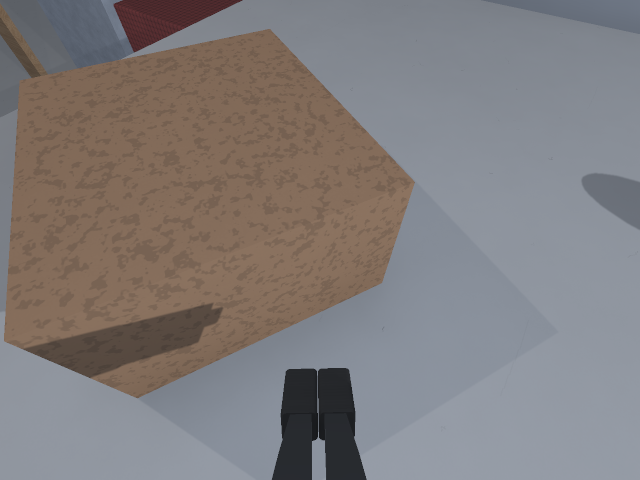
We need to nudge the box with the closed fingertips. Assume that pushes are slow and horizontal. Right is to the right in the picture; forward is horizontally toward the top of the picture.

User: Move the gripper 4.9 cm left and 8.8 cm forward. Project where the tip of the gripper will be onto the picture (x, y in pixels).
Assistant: (210, 175)

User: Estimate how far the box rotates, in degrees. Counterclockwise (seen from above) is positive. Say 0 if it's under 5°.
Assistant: 0

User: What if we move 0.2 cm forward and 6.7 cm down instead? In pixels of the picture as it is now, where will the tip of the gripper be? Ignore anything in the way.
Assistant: (318, 410)

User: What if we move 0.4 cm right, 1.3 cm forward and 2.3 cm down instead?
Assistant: (329, 358)

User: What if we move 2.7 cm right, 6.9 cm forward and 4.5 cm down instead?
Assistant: (368, 263)

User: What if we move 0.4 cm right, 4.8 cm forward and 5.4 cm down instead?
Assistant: (327, 306)
